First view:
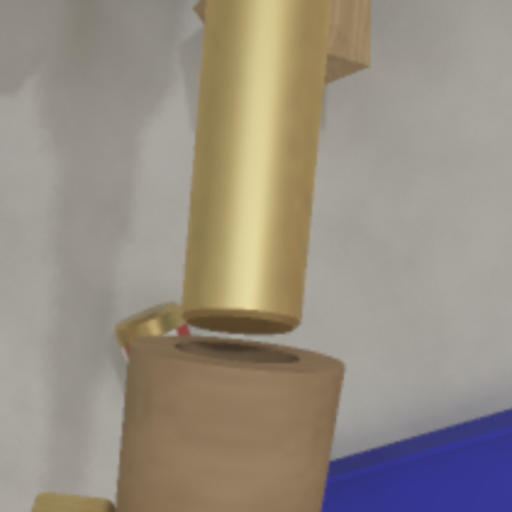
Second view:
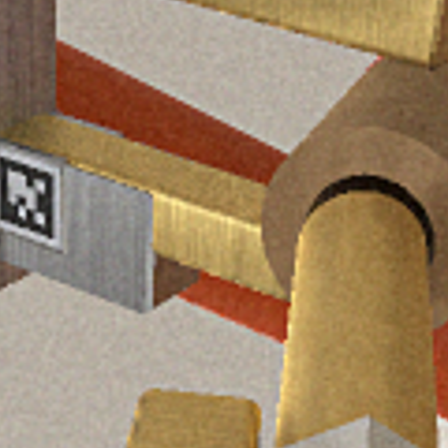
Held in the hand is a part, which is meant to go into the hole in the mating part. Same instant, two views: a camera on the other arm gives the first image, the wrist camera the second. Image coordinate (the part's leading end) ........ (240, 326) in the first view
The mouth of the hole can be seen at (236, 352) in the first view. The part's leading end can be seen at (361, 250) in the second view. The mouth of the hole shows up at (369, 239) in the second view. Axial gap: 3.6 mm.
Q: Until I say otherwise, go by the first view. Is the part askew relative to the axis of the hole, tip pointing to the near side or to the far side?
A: Near side
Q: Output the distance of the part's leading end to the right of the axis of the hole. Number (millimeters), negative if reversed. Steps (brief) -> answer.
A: Tip at (240, 326), hole at (236, 352)
Gap along the axis ≈ 3.6 mm
Pushed straight in, it lands at (236, 352)
Its miss has a component of 0.0 px right
Scale that way ≈ 7.12 px/mm
Offset = 0.0 / 7.12 = 0.0 mm
Final answer: 0.0
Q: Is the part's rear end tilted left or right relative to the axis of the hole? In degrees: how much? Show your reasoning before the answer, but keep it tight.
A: Tip at (240, 326)
30 mm back along its center line: (260, 100)
If it were straight, that would be at (270, 84)
The difference has a component of 9.1 px left
At about 7.61 px/mm, that's 9.1 / 7.61 = 1.2 mm
Its rear end leans asin(1.2 / 30) = 2° that way, so its tip points right
Final answer: Left, 2 deg
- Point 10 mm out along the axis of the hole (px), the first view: (246, 277)
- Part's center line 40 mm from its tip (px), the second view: (357, 403)
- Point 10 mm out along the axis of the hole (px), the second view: (347, 270)
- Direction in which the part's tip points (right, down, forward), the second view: [0.07, -0.57, 0.82]
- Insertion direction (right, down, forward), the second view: [0.33, -0.54, 0.77]
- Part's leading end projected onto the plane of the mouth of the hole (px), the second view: (369, 239)
